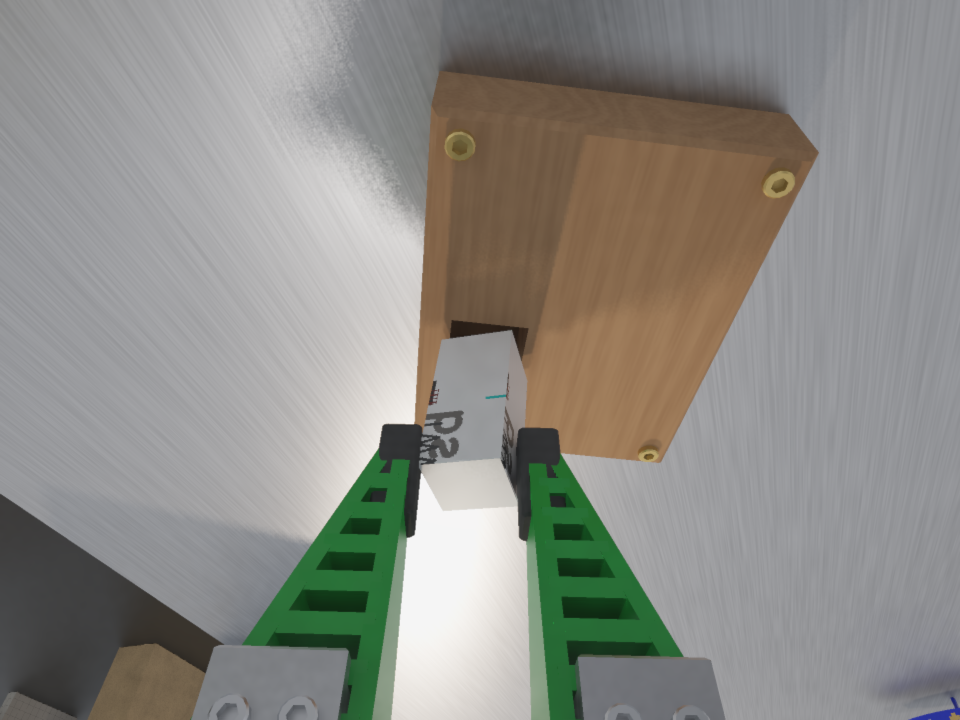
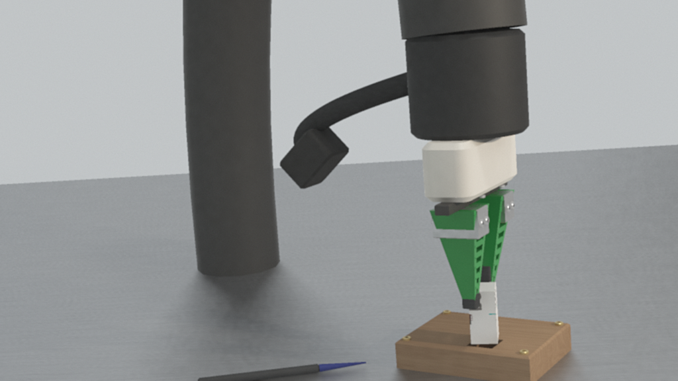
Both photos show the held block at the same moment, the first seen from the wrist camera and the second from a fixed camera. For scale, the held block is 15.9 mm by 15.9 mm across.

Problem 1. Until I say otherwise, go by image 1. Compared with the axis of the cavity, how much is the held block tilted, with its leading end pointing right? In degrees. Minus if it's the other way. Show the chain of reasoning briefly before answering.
Leading end at (485, 360)
30 mm back along its center line: (471, 469)
If it were straight, that would be at (480, 468)
The difference has a component of 8.7 px left
At about 5.21 px/mm, that's 8.7 / 5.21 = 1.7 mm
Its back end leans asin(1.7 / 30) = 3° that way, so its leading end points right
Answer: +3
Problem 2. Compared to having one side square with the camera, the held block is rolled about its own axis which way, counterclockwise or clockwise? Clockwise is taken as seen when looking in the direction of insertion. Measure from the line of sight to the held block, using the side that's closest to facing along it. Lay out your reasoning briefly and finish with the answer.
Across its leading end, its midline runs from (452, 364) to (519, 355)
Square to the camera, that would run from (450, 355) to (520, 364)
So it's rolled about 20° counterclockwise
Answer: counterclockwise
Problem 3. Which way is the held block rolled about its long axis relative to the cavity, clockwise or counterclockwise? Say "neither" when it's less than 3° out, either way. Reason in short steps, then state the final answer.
Across its leading end, its midline runs from (452, 364) to (519, 355)
Matched to the cavity, that would run from (450, 355) to (520, 365)
So it's rolled about 21° counterclockwise
Answer: counterclockwise
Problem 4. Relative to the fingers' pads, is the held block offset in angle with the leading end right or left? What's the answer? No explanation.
right
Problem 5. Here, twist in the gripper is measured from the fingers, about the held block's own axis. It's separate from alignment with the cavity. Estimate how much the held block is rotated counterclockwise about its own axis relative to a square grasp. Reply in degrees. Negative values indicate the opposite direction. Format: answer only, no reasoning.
+17
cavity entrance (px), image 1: (485, 352)
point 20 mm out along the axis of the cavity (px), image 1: (482, 418)
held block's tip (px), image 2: (485, 339)
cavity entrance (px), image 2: (485, 342)
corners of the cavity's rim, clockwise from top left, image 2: (466, 345), (478, 337), (503, 339), (492, 348)
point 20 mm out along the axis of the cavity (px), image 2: (483, 311)
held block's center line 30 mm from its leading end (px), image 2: (482, 292)
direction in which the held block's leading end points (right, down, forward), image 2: [0.09, 0.97, 0.24]
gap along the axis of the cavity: 2.4 mm
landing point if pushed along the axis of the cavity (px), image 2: (485, 342)
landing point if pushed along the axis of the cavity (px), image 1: (485, 352)
